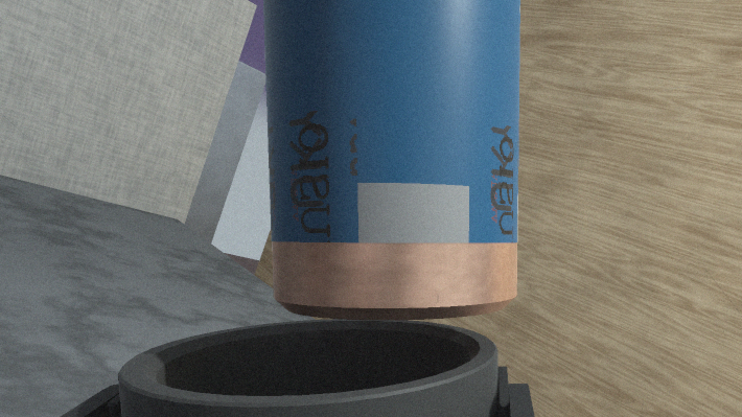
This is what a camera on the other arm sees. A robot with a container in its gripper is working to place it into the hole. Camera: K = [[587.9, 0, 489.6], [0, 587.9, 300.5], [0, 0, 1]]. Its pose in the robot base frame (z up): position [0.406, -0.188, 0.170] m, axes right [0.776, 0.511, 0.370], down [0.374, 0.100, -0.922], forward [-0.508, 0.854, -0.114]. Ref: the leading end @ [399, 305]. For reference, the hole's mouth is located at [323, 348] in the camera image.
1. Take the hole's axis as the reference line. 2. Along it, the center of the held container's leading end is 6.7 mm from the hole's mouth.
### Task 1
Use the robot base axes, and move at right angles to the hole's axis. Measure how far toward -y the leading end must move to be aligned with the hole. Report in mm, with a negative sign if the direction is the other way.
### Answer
10.0
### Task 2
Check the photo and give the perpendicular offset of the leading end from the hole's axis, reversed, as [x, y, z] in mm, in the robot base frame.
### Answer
[-7.1, -10.0, -4.7]
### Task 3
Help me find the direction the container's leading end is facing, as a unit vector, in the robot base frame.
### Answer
[0.31, 0.19, -0.93]
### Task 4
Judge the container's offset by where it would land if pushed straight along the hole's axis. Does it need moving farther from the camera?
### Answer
No.
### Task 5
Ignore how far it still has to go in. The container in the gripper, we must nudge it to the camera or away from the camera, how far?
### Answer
To the camera, 1.6 mm.
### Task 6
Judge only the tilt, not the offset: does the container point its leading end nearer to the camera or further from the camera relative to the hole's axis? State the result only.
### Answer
nearer
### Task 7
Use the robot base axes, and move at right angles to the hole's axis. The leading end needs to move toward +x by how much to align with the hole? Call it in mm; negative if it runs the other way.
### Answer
-7.1
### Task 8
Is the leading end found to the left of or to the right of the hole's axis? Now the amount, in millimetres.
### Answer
13.0 mm right
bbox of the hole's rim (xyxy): [156, 322, 469, 391]
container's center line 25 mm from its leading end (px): [397, 160]
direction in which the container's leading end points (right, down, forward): [-0.01, 0.99, 0.11]
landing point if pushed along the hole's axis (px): [399, 342]
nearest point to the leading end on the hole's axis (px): [321, 309]
